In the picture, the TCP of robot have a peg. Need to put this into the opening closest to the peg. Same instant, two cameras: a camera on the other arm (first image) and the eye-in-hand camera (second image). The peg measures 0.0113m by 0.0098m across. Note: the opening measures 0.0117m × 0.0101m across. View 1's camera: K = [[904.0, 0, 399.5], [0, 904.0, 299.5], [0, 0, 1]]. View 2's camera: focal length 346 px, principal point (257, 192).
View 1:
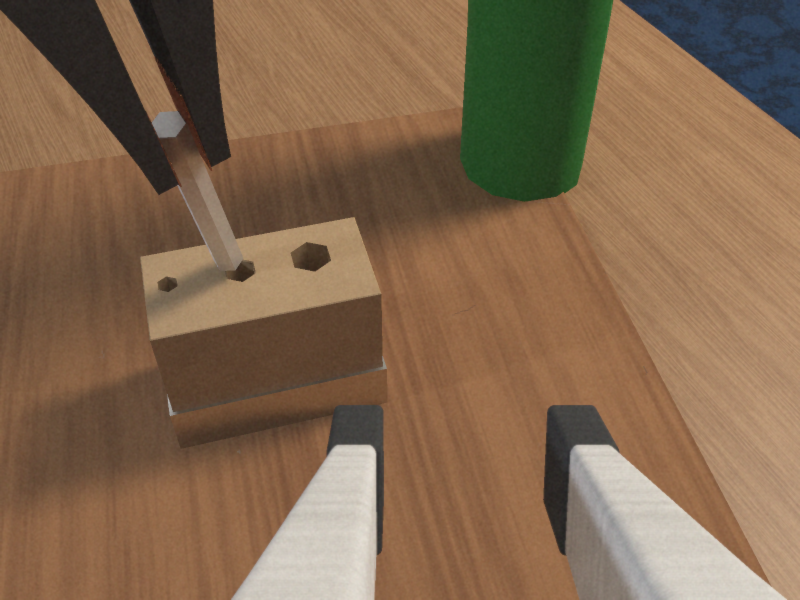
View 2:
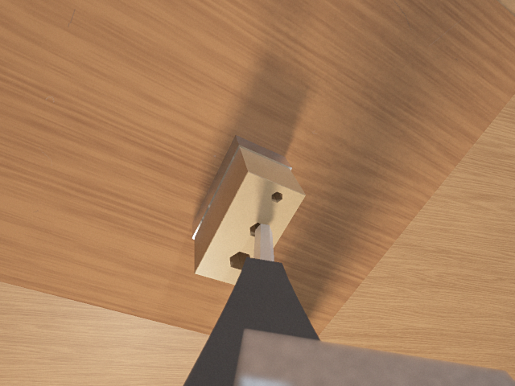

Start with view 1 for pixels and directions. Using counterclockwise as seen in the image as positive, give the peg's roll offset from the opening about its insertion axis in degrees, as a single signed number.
17
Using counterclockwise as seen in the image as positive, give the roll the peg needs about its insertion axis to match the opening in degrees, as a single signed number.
-17
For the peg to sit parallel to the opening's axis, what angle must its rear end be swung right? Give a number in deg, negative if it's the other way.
6
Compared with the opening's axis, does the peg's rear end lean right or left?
Left
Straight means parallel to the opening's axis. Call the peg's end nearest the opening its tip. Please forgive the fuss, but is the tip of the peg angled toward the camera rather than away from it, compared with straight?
No
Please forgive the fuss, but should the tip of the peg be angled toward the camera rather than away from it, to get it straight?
Yes
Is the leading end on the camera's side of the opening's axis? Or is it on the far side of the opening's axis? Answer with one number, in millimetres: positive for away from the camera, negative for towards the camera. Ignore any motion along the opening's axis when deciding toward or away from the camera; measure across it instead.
1.8
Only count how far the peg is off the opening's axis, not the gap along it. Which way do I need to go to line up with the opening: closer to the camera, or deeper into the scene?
Closer to the camera.
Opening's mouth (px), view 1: (240, 270)
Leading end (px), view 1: (228, 259)
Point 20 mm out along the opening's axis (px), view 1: (232, 231)
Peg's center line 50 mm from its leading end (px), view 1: (195, 186)
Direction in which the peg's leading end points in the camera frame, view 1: [0.04, 0.43, 0.90]
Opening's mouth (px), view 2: (257, 230)
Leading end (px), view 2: (263, 231)
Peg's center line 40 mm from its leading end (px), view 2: (263, 257)
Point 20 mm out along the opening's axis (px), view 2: (263, 247)
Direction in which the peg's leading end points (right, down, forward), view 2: [0.02, -0.25, 0.97]
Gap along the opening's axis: 4.9 mm
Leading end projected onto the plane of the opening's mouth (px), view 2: (262, 227)
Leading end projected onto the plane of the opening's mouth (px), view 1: (230, 268)
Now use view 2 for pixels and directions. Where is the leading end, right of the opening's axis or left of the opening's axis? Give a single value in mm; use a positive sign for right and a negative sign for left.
3.6
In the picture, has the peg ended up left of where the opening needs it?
No
